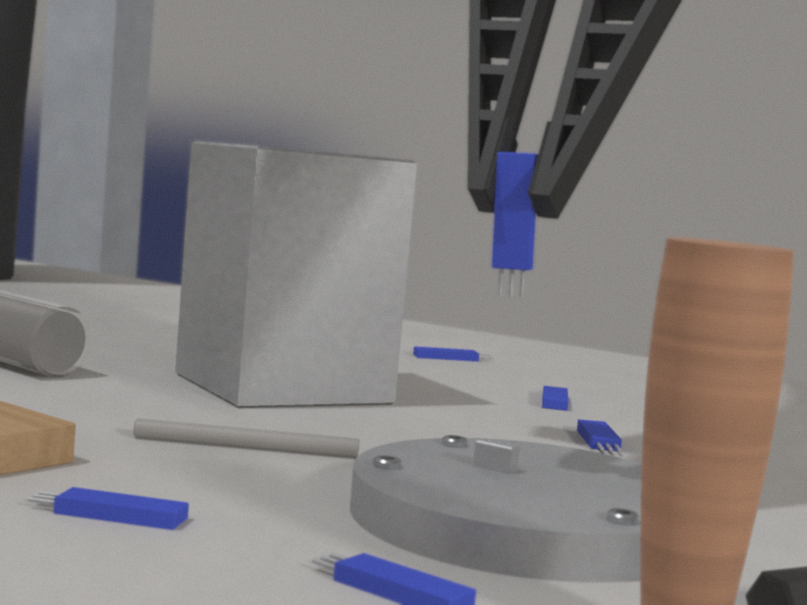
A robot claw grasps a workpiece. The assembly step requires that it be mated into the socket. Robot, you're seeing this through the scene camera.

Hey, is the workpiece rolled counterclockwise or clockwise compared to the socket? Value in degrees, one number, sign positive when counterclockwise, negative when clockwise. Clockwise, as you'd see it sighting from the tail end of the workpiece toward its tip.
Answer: +7
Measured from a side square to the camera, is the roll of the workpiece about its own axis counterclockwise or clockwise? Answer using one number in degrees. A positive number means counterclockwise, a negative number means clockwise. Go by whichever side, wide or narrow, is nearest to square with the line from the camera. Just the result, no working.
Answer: -18
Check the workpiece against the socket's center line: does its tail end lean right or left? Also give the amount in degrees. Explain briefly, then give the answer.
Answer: Tip at (510, 296)
30 mm back along its center line: (517, 162)
If it were straight, that would be at (524, 162)
The difference has a component of 6.3 px left
At about 4.51 px/mm, that's 6.3 / 4.51 = 1.4 mm
Its tail end leans asin(1.4 / 30) = 3° that way, so its tip points right
Answer: Left, 3°
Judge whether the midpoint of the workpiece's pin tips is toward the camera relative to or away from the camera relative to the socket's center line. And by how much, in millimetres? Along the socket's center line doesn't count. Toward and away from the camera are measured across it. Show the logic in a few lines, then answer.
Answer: Tip at (510, 296), socket at (497, 442)
Gap along the axis ≈ 33.8 mm
Pushed straight in, it lands at (495, 443)
Its miss has a component of 1.0 px toward the camera
Scale that way ≈ 0.94 px/mm
Offset = 1.0 / 0.94 = 1.1 mm
Answer: Toward, 1.1 mm
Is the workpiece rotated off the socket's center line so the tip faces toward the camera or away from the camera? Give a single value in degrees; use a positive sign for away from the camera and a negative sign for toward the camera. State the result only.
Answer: -1
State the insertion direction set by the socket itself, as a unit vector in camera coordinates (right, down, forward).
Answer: [-0.09, 0.99, 0.11]
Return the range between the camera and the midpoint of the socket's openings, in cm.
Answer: 28.6 cm
